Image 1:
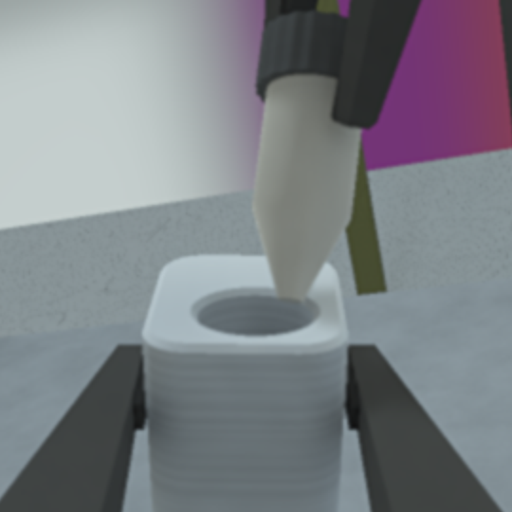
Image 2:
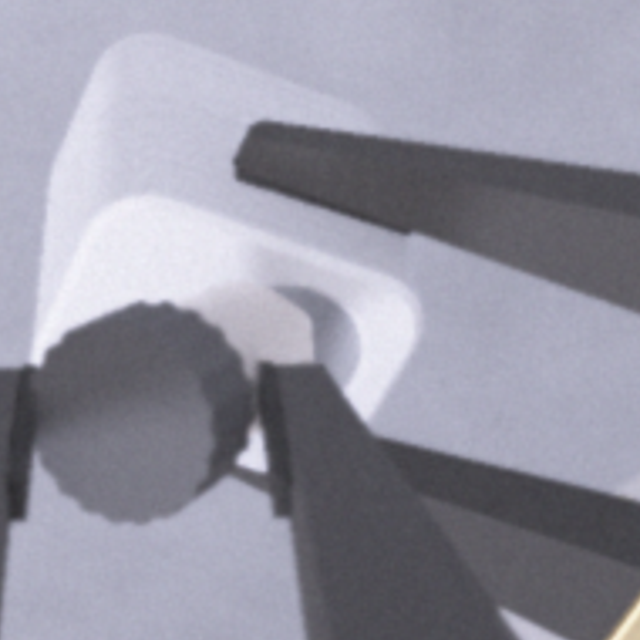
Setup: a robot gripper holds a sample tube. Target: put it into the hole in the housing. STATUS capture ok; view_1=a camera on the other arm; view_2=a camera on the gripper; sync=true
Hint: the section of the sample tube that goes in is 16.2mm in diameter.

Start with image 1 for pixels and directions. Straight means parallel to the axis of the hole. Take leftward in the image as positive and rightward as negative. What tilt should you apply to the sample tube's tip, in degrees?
-6°
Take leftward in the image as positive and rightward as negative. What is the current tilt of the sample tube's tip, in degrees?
6°
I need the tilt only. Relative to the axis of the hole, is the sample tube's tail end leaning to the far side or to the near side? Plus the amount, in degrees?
Far side, 33°
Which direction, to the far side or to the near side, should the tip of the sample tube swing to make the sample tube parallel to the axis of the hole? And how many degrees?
Far side, 33°
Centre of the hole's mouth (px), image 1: (255, 310)
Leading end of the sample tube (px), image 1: (290, 300)
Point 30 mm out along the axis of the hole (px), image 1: (256, 120)
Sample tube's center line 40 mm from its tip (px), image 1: (319, 64)
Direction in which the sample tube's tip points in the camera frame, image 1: [-0.13, 0.99, -0.11]
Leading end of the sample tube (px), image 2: (295, 325)
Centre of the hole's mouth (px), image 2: (283, 358)
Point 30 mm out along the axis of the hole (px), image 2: (301, 523)
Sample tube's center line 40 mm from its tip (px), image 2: (136, 413)
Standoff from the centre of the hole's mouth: 1.3 mm
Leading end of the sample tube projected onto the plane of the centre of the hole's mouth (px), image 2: (294, 319)
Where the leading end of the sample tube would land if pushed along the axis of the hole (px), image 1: (290, 307)
